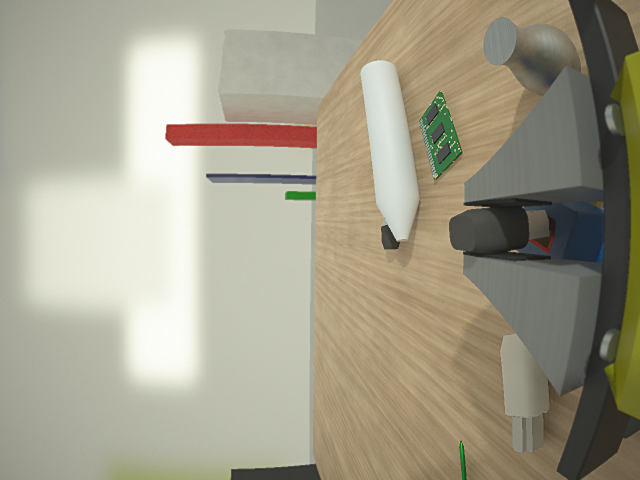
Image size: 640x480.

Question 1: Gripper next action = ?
Swing the held connector's back end 7° up in the image, pivoting on its tip. Twist it 22° clockwise, as seen from its back end. Shift the held connector 2 mm down in the image and 1 mm away from the camera. Then slide it straight in.

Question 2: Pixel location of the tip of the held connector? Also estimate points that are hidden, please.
[539, 222]

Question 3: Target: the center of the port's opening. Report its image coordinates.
[541, 230]

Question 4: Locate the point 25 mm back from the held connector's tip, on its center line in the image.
[474, 231]

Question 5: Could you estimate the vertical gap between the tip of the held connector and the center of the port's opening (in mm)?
2 mm

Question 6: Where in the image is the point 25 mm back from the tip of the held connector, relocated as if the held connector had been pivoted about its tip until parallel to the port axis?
[474, 220]

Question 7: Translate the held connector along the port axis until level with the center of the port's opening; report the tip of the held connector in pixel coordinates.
[544, 223]

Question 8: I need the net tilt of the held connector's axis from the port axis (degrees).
7°
